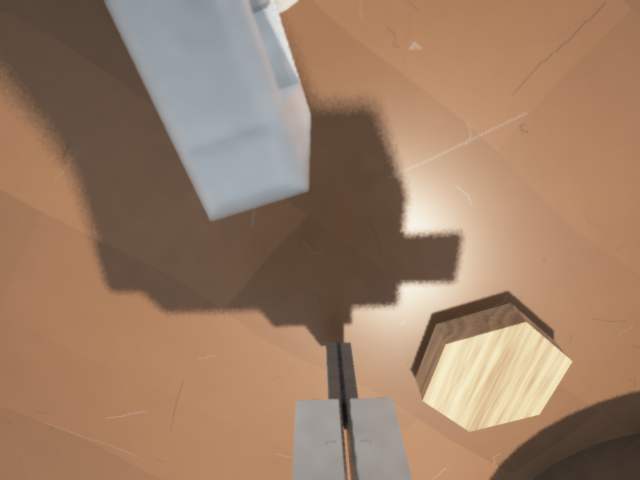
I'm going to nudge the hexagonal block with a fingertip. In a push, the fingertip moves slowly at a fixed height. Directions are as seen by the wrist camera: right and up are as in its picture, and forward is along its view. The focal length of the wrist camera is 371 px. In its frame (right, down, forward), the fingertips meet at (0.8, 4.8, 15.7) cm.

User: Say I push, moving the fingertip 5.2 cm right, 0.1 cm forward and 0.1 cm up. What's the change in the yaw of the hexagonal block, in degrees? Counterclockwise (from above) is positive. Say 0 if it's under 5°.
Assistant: -8

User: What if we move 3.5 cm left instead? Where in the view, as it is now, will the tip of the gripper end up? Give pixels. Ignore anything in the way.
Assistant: (254, 353)
